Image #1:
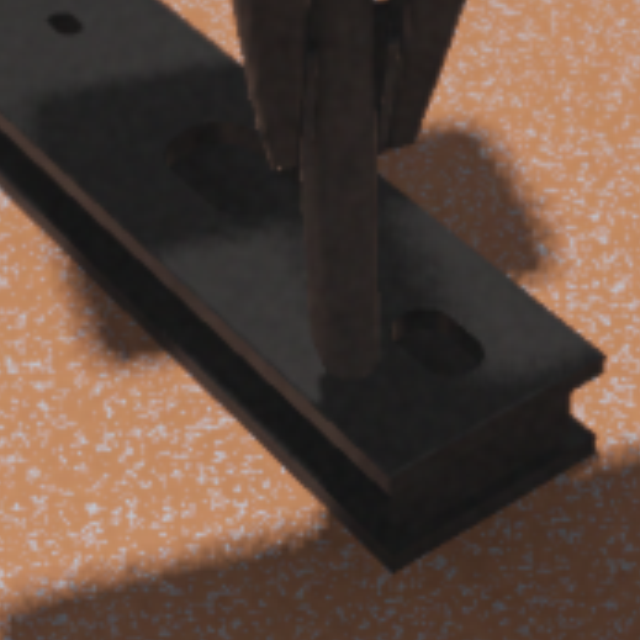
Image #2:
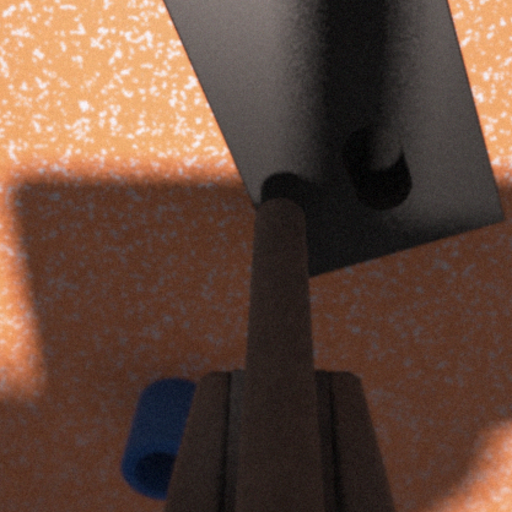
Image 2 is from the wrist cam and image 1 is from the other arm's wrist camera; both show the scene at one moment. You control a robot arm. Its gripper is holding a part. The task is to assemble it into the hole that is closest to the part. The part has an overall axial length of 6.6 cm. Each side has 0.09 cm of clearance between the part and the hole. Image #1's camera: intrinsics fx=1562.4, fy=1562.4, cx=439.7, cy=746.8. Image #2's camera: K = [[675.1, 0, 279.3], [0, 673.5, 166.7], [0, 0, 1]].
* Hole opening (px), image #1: (437,341)
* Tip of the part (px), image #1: (343,349)
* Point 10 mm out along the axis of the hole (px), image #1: (437,279)
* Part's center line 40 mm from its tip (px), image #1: (333,40)
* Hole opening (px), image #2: (377,169)
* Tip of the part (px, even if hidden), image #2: (279,234)
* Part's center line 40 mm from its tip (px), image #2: (279,475)
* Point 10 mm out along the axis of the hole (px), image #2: (385,201)
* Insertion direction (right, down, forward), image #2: [0.02, -0.43, 0.90]
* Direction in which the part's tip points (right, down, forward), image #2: [0.00, -0.44, 0.90]
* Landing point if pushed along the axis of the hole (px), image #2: (280,206)
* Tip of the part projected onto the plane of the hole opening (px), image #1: (346,398)

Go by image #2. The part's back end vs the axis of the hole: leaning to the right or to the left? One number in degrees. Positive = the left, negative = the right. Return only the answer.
-1.2

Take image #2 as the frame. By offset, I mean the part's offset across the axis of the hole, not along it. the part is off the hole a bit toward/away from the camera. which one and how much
away, 5 mm

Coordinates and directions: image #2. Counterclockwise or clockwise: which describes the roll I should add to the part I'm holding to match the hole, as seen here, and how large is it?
Counterclockwise, 20.4°.

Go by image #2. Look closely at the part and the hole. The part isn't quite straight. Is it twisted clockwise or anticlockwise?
clockwise
